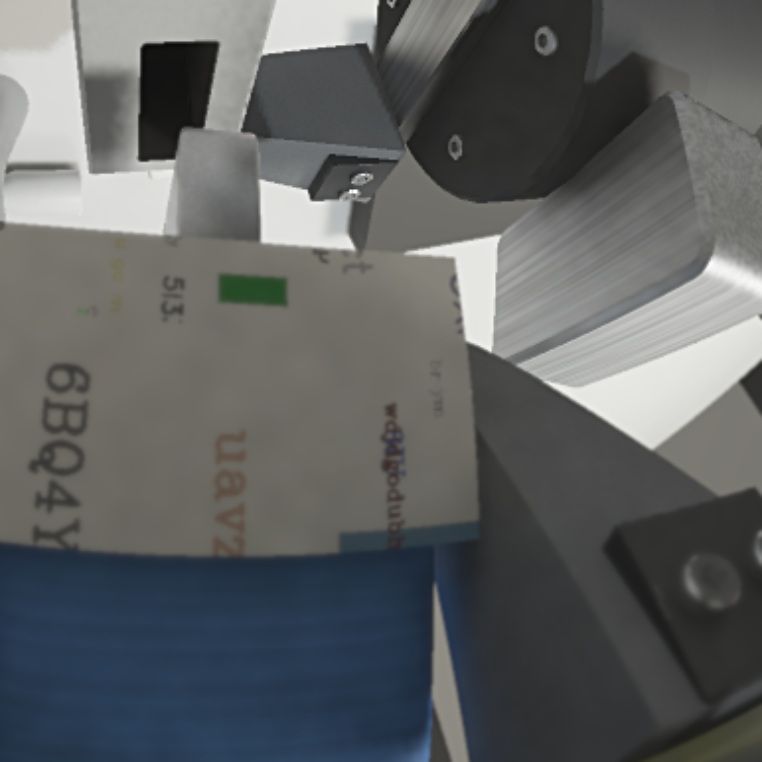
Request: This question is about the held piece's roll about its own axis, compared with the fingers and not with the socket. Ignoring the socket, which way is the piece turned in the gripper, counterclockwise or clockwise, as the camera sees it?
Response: It's turned clockwise in the gripper.
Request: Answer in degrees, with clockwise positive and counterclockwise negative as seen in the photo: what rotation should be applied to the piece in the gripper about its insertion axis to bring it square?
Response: -7.8°
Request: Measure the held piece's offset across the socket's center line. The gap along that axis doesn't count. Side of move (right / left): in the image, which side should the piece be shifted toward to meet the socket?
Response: Left
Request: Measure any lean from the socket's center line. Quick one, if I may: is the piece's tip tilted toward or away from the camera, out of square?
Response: Away
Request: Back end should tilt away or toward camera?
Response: away
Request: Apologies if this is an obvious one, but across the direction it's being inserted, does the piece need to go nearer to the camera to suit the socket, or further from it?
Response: nearer
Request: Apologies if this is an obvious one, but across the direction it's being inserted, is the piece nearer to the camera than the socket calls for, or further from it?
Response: further
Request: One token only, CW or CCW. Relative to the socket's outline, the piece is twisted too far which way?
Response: CW
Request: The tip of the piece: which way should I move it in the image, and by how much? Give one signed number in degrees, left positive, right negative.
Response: 8.0°
